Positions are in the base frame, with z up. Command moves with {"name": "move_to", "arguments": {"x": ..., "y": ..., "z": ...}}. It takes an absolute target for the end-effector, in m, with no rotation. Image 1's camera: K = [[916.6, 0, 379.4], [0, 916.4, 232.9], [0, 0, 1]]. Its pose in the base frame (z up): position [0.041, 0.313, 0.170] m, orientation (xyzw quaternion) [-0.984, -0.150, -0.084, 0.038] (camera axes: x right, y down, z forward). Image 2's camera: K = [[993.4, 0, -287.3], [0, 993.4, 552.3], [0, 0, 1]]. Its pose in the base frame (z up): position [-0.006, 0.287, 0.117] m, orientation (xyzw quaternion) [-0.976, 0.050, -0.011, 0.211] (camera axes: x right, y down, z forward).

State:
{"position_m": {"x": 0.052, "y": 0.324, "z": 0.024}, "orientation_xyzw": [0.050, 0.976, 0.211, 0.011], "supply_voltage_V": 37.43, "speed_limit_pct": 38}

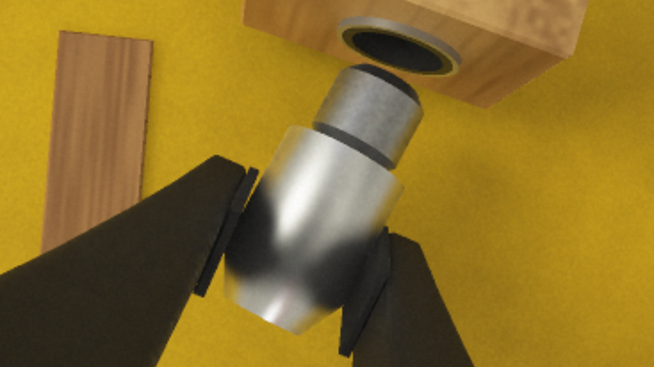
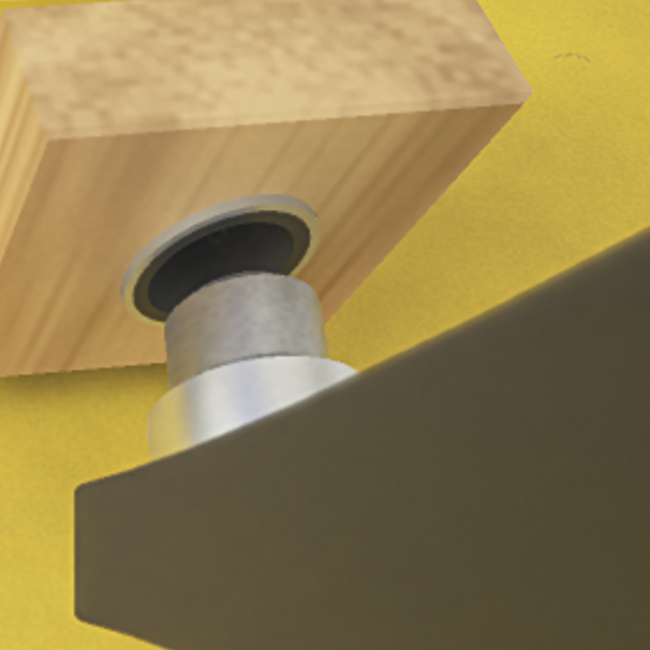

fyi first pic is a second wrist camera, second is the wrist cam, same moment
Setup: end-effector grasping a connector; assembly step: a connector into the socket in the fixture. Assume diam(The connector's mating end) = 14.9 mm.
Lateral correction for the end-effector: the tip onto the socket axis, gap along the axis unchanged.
{"name": "move_to", "arguments": {"x": 0.052, "y": 0.324, "z": 0.023}}
